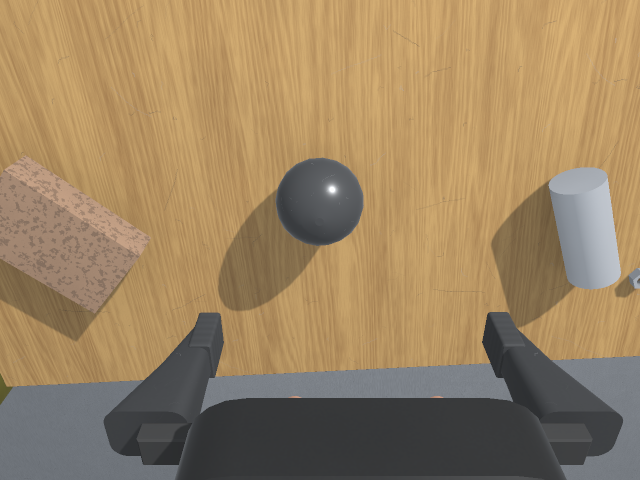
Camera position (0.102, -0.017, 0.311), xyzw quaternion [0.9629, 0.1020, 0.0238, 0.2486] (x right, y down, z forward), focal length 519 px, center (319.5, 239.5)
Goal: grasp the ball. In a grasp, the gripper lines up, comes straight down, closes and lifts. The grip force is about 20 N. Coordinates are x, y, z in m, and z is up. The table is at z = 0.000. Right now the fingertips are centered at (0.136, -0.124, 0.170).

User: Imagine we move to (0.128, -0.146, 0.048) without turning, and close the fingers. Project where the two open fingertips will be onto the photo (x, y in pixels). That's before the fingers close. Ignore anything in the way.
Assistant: (241, 219) and (398, 218)

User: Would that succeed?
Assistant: No.
